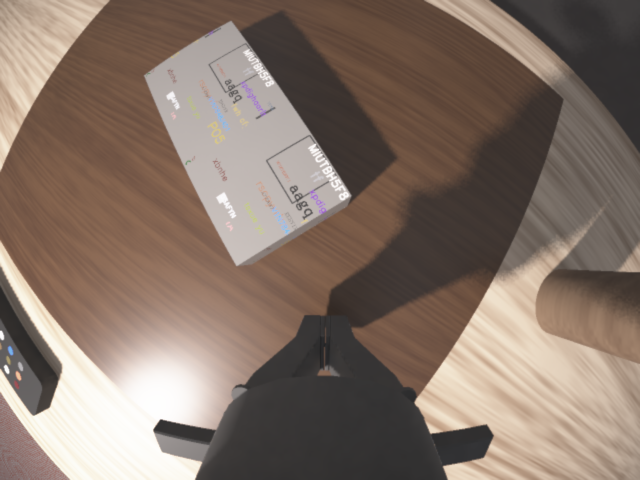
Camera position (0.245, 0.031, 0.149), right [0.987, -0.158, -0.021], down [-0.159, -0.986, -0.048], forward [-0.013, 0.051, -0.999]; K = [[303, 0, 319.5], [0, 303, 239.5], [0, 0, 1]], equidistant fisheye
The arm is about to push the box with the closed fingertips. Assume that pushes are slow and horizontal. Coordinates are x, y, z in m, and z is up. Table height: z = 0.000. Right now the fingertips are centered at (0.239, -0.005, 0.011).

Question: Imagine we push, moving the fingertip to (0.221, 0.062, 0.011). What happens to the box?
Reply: It slides along with almost no turn.

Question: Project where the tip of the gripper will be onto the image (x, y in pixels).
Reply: (265, 195)

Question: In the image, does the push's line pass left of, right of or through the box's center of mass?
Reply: Through it

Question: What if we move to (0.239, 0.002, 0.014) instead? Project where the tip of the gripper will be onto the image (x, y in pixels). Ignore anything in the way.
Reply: (322, 319)

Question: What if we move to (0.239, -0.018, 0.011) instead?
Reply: (329, 358)
